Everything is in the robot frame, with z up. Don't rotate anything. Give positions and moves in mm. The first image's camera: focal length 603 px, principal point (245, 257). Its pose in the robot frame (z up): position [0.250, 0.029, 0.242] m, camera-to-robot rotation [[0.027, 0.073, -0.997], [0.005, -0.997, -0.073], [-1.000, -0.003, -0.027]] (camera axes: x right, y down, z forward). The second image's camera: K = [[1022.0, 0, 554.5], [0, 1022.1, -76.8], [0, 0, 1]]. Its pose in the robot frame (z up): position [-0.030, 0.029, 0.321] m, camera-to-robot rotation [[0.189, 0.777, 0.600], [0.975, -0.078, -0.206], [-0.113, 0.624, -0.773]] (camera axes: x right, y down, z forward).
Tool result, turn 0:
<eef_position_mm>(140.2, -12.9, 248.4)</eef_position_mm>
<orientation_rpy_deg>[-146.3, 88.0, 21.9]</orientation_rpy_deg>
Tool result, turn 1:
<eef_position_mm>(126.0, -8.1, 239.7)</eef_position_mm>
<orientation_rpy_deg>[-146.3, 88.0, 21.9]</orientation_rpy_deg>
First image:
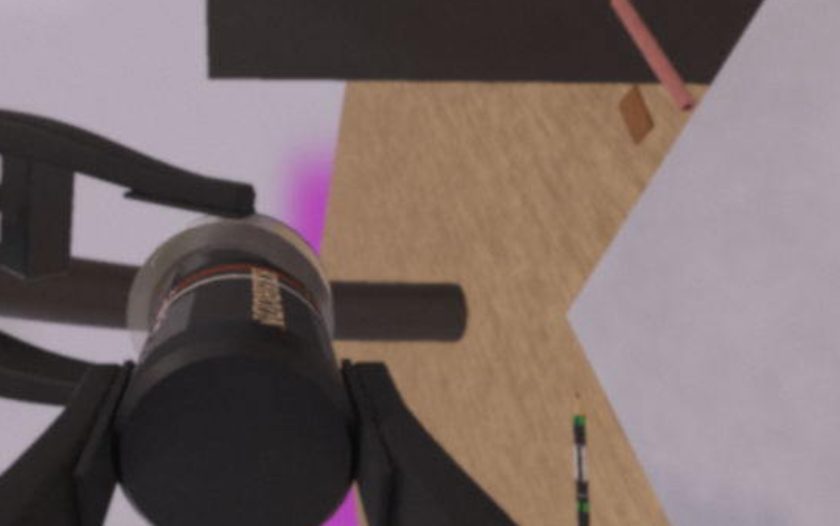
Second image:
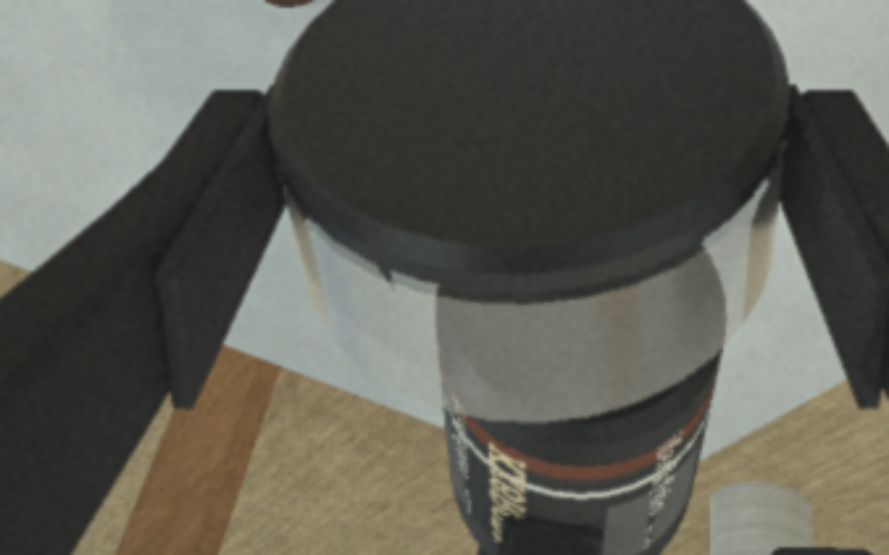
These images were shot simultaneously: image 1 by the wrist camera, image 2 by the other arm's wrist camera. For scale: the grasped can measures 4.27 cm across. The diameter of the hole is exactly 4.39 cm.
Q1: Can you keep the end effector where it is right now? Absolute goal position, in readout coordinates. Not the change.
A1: (126.0, -8.1, 239.7)
